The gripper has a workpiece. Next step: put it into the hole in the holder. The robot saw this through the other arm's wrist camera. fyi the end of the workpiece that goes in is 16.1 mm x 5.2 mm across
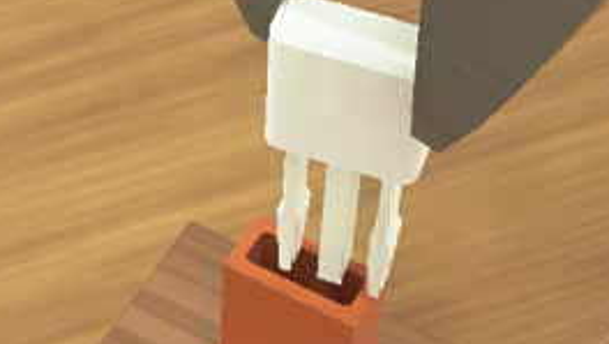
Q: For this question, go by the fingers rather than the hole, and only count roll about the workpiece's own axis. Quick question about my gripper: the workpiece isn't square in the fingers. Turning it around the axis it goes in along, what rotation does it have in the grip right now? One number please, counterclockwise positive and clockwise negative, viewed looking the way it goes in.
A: 20°

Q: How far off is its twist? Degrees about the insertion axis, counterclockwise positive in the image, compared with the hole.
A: +9

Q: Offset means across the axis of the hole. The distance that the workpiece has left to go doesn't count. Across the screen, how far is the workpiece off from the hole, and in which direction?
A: 4.0 mm to the right

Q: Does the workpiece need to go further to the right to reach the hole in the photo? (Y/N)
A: N

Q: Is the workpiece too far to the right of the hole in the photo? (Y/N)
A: Y
